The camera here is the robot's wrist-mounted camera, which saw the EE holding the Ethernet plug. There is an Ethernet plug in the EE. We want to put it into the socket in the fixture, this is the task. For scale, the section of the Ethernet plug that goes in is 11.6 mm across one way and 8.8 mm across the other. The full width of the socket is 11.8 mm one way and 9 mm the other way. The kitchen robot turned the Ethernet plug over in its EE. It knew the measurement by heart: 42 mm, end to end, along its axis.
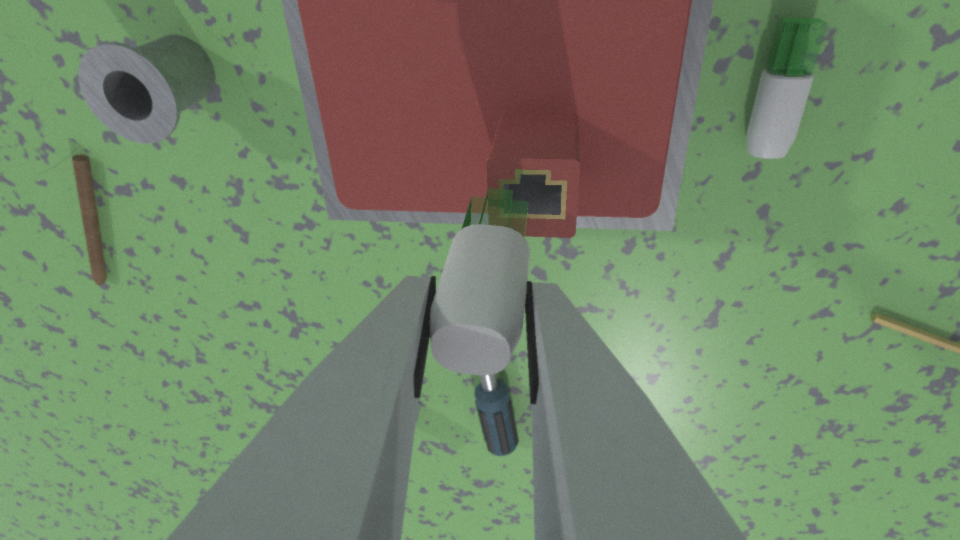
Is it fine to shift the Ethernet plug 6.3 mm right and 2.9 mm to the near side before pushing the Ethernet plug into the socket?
No. Twist the Ethernet plug 4 deg counterclockwise, as seen from its back end. Then make that move, and guide it straight in.
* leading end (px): [499, 212]
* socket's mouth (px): [532, 199]
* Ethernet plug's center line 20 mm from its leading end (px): [487, 266]
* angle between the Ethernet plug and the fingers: 6 deg
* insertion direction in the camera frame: [0.13, -0.57, 0.81]
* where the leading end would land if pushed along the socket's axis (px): [500, 207]
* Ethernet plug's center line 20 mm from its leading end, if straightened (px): [487, 266]
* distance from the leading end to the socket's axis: 7.0 mm
